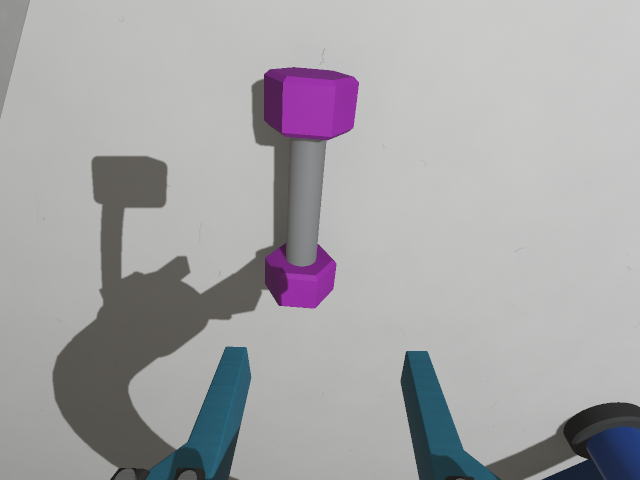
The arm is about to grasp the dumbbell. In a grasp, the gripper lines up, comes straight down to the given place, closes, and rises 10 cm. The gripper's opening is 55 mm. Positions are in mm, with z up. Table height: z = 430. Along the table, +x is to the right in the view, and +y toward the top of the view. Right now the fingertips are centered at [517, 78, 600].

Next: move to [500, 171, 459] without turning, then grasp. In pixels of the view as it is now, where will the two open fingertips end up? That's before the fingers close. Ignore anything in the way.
[251, 46] and [349, 46]

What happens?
The fingers miss it, and close on air.

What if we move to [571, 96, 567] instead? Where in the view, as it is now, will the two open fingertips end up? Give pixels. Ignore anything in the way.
[393, 271] and [530, 273]

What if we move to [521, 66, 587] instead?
[268, 356] and [404, 359]

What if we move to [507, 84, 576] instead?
[235, 303] and [370, 306]

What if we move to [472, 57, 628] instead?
[103, 472] and [271, 477]
